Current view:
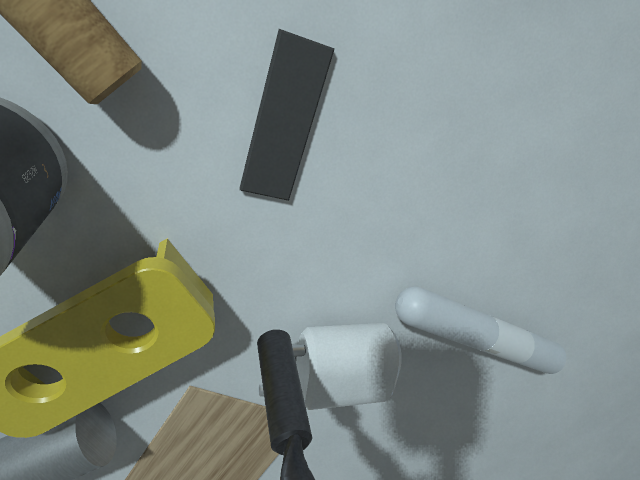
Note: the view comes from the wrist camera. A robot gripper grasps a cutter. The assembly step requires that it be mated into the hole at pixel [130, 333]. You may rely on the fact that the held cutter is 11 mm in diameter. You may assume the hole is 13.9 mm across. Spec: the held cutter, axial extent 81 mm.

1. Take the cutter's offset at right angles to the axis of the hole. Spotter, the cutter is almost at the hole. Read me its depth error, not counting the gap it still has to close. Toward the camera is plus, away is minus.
-4 mm
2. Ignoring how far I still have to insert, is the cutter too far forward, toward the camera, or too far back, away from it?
It's too far back.
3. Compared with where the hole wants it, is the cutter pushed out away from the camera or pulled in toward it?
Pushed out
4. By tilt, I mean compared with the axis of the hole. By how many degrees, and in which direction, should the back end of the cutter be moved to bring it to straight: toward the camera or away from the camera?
7°, toward the camera
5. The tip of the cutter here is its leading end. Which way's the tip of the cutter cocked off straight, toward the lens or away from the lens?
Toward
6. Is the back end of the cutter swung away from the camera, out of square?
Yes
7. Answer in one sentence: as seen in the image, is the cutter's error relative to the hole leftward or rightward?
Its error is rightward.
